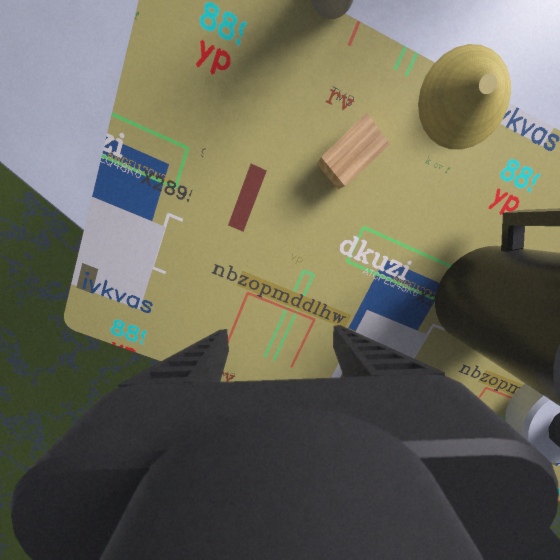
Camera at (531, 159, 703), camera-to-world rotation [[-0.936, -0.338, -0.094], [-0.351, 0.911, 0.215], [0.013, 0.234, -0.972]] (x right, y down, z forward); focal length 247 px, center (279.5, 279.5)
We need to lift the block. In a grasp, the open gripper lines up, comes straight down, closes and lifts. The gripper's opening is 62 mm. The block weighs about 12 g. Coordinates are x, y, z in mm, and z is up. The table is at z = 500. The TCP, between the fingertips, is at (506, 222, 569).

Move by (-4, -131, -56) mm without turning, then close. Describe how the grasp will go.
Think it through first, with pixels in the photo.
Open fingertips: (305, 142) and (394, 139)
Their height above the table: 13 mm
Way in: clear.
The fingers overlap it by 7 mm from their tips.
Width at the pads: 41 mm
Once gripped, the pads press on it about 10° from head-on.
Weight: about 12 g
Center of mass: (351, 154), 8 mm horizontally from the middle of where it's gripped
The pads can hold that.
Answer: It's held firmly, and lifts cleanly.
